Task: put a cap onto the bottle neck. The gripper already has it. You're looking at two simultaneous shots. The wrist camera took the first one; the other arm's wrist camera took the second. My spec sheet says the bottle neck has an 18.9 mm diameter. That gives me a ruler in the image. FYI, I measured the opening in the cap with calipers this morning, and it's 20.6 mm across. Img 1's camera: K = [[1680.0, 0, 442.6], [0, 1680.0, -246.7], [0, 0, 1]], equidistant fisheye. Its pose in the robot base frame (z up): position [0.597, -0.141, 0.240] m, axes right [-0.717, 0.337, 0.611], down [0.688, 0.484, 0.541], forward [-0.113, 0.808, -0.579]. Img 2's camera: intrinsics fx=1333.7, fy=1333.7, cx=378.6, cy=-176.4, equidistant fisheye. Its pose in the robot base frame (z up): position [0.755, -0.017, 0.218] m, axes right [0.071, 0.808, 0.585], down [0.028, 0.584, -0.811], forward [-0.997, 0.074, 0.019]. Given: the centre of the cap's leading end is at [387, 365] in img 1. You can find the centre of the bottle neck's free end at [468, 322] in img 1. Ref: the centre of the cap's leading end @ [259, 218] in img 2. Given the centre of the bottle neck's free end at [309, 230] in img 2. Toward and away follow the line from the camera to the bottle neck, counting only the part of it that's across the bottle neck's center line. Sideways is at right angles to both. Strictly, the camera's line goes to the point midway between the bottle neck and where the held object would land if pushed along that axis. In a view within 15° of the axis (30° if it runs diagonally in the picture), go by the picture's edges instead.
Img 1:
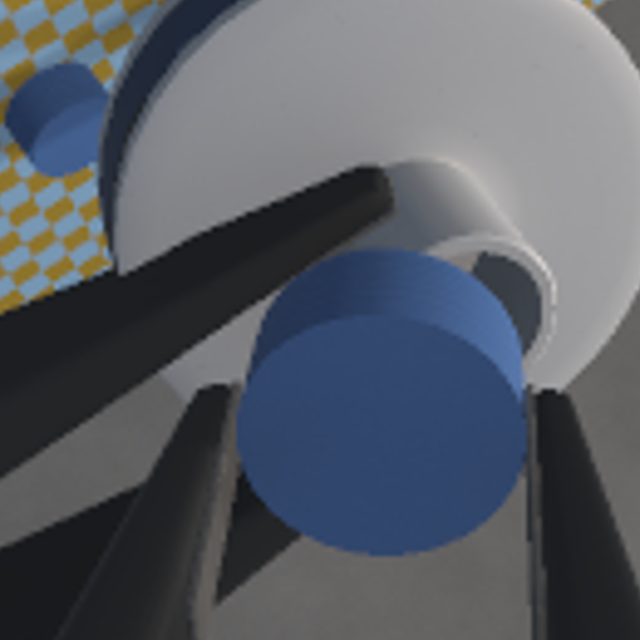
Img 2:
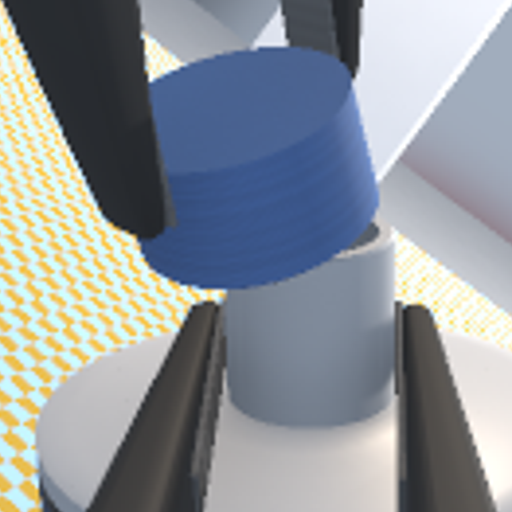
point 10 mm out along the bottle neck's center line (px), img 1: [501, 371]
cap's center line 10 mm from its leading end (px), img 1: [382, 419]
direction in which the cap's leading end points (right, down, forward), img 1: [0.02, -0.15, 0.99]
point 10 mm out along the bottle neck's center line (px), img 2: [308, 143]
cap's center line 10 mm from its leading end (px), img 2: [235, 136]
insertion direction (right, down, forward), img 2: [0.00, 1.00, 0.03]
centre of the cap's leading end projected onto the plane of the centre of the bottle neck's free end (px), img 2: [260, 255]
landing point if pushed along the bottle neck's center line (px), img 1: [376, 346]
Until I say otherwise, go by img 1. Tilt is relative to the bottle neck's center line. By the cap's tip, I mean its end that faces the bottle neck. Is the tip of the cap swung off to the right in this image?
Yes.
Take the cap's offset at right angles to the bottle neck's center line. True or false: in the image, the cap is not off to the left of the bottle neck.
False
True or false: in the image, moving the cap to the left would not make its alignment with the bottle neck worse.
False
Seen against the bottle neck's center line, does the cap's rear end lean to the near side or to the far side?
near side
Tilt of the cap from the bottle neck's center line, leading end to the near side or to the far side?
far side
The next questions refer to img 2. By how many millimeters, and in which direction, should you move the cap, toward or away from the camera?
7.7 mm away from the camera
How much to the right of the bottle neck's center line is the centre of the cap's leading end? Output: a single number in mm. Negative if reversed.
-5.3
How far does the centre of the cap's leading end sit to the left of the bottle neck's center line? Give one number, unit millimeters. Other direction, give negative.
5.3
